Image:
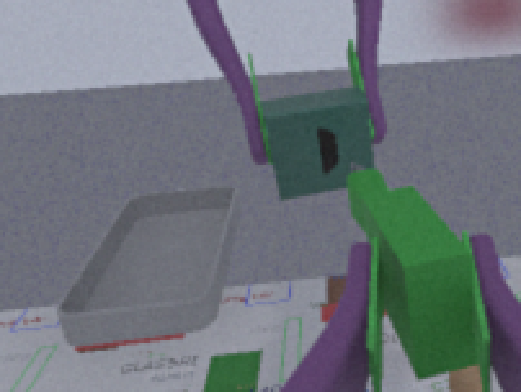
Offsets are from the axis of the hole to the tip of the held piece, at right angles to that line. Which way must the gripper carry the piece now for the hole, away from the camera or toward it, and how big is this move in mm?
Toward the camera, 6.3 mm.
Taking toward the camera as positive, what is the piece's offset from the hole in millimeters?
-6.3 mm
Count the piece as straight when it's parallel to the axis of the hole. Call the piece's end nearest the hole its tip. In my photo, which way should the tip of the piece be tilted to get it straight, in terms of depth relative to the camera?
Toward the camera
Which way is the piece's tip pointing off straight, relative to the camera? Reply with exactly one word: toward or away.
away
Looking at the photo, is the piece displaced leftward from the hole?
No
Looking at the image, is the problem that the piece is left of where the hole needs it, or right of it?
It's right of it.
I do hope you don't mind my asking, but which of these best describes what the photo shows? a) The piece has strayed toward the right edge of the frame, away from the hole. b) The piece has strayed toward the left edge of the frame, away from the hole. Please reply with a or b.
a
